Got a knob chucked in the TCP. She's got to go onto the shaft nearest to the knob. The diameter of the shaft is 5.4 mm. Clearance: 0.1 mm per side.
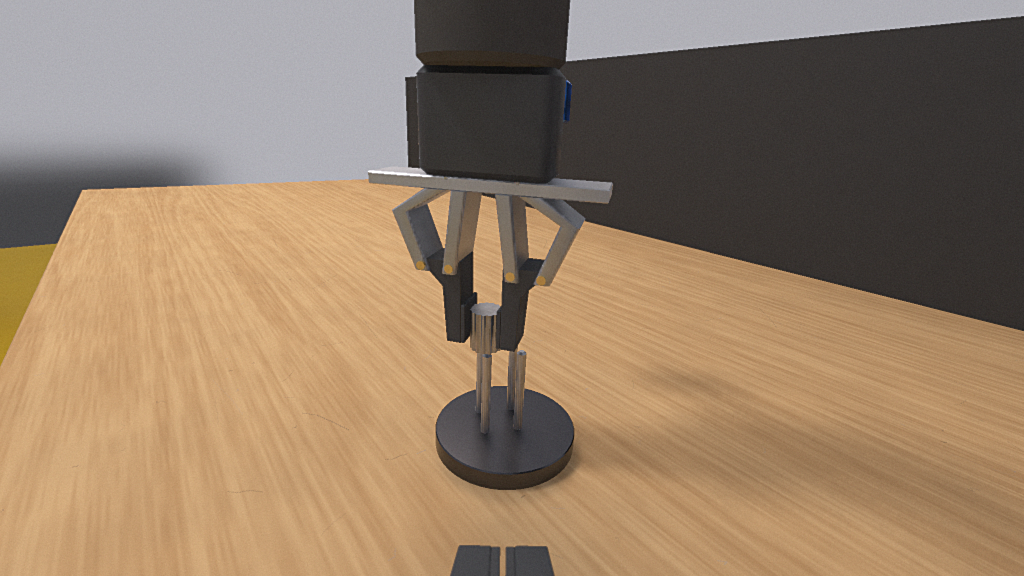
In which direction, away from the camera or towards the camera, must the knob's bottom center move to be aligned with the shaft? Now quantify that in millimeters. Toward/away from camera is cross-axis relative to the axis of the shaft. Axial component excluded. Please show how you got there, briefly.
Bottom at [486, 346], shaft at [487, 353]
Gap along the axis ≈ 5.1 mm
Pushed straight on, it lands at [485, 354]
Its miss has a component of 1.0 px towards the camera
Scale that way ≈ 0.87 px/mm
Offset = 1.0 / 0.87 = 1.1 mm
Answer: 1.1 mm away

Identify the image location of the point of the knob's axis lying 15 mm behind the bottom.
[486, 321]

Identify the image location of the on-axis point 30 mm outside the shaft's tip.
[488, 303]

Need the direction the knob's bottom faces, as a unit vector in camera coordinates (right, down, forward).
[-0.04, 0.93, 0.36]

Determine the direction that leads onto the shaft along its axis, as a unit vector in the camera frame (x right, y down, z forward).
[-0.04, 0.94, 0.34]

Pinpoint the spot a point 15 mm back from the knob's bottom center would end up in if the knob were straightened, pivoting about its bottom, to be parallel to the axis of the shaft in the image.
[486, 321]
